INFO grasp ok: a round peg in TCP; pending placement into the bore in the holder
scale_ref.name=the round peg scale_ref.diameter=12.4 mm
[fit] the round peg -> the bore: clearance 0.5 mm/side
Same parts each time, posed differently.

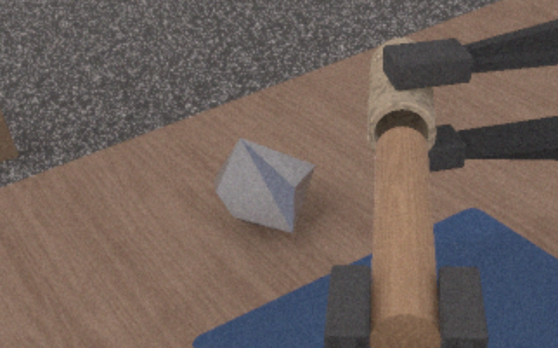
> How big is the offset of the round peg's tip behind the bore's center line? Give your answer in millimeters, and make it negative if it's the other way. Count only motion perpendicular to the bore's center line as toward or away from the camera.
+0.4
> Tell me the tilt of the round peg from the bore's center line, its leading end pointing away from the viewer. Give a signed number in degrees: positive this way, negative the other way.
0
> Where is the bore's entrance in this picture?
(401, 134)
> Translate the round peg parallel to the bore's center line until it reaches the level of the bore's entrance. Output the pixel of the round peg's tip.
(401, 135)

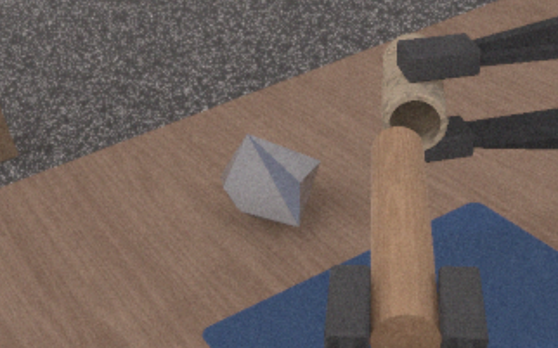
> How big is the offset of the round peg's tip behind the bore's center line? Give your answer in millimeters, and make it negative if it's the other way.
-3.6
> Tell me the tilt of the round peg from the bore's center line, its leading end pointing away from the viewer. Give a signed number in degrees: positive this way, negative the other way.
0
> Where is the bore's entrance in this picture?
(414, 124)
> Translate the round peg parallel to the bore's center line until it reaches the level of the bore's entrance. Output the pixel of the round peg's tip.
(397, 112)

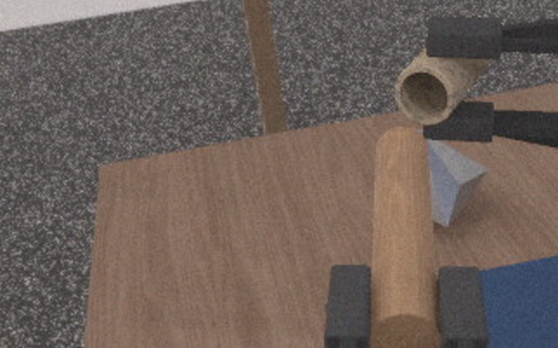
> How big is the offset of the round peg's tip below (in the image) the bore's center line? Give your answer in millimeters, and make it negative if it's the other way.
+0.9
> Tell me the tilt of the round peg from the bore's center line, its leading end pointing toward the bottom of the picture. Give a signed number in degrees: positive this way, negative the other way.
-2
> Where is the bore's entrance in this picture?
(423, 96)
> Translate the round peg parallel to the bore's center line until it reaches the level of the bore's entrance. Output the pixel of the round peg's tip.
(440, 102)

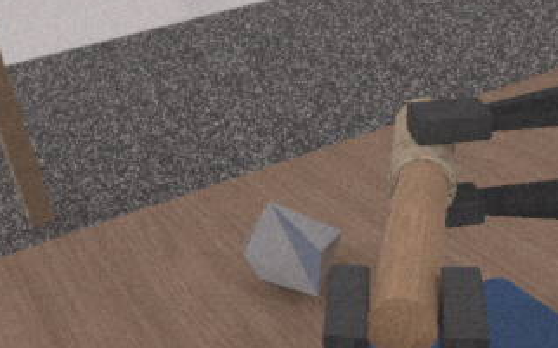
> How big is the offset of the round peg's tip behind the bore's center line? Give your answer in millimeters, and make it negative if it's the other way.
-2.3
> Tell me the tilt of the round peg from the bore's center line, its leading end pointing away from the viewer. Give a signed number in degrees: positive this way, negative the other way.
+5
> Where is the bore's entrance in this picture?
(422, 188)
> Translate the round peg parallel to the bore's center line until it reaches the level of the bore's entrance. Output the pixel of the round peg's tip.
(422, 179)

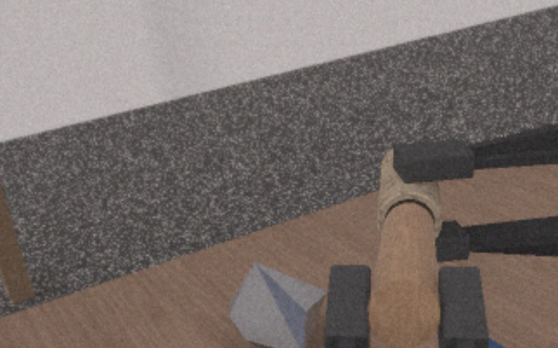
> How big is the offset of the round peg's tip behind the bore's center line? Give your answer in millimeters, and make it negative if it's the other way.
-3.5
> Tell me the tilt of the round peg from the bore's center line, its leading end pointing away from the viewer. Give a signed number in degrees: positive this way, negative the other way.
+12
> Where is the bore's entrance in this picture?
(409, 222)
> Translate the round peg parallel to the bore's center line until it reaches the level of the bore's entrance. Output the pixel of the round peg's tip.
(408, 210)

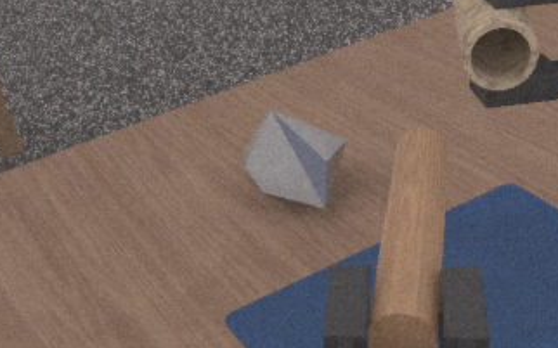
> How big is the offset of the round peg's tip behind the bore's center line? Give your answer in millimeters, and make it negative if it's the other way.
+19.2
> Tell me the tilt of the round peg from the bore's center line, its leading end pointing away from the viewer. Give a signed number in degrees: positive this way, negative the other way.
+1
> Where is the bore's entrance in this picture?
(500, 56)
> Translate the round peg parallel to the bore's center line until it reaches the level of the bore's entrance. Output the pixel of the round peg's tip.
(422, 145)

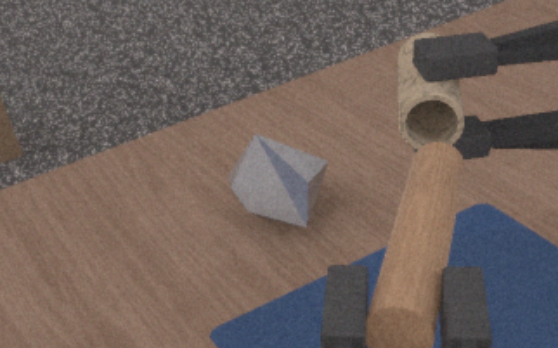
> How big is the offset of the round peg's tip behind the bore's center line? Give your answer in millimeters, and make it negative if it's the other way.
+1.6
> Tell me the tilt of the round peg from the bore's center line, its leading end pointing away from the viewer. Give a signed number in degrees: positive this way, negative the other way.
+5
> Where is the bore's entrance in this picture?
(431, 123)
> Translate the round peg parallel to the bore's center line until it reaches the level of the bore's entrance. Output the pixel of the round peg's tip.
(435, 129)

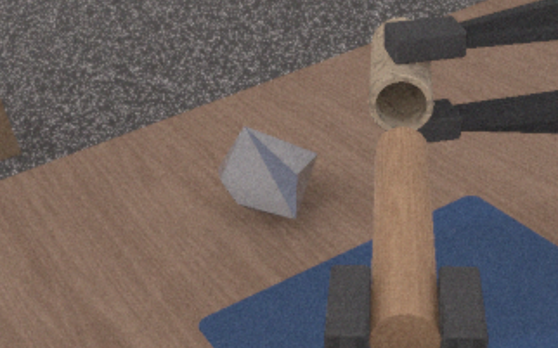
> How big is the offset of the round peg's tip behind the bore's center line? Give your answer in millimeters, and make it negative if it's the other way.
0.0
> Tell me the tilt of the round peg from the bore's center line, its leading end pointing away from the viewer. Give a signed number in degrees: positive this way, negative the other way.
0
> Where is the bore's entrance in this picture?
(401, 105)
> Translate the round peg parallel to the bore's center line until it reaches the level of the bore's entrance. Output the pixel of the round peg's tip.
(401, 105)
